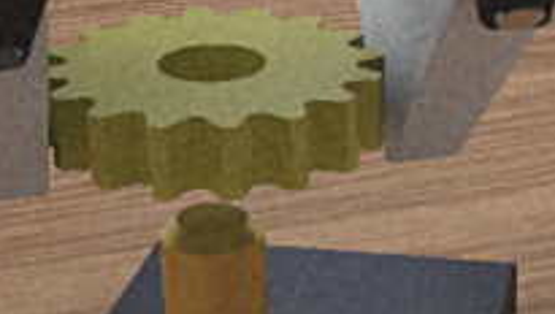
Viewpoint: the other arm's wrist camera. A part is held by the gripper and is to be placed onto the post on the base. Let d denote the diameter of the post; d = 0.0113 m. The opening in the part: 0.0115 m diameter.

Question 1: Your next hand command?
Move the part 1.1 mm left and 3.7 mm towards the camera. Then slide it straight on.
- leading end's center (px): [216, 132]
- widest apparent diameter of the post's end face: 72 px
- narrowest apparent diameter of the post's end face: 30 px
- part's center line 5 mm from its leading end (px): [213, 88]
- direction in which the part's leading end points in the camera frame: [-0.03, 0.87, 0.49]
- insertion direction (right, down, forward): [-0.03, 0.87, 0.49]
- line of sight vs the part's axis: 68°
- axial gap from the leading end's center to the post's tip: 8.3 mm
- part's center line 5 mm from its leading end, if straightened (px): [213, 88]
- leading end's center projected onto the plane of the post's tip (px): [221, 202]
